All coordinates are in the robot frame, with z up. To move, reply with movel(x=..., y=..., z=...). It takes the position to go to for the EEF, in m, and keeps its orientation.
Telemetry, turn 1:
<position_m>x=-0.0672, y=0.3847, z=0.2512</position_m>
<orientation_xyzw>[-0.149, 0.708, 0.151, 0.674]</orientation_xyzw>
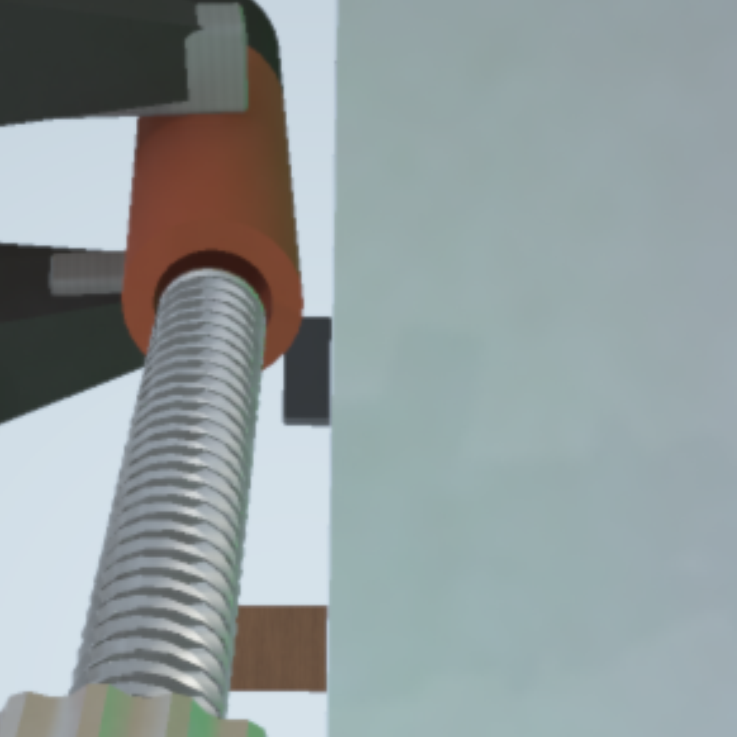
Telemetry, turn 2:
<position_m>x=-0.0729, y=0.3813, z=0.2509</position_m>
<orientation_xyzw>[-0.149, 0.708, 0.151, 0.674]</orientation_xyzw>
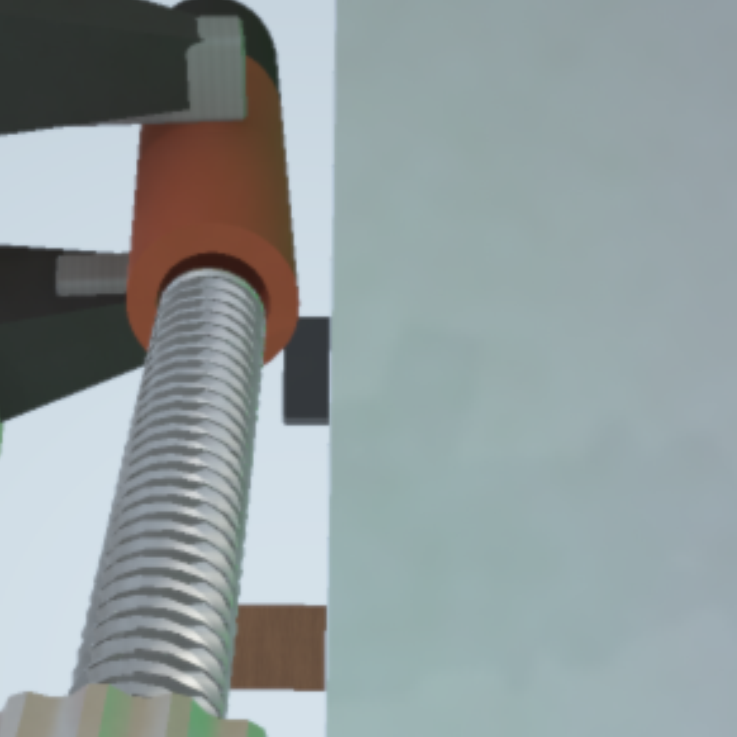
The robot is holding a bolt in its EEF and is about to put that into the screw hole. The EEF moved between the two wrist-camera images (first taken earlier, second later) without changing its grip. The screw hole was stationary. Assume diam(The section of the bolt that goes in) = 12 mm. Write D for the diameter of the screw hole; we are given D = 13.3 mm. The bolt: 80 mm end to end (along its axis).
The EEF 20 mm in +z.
movel(x=-0.0729, y=0.3813, z=0.2709)
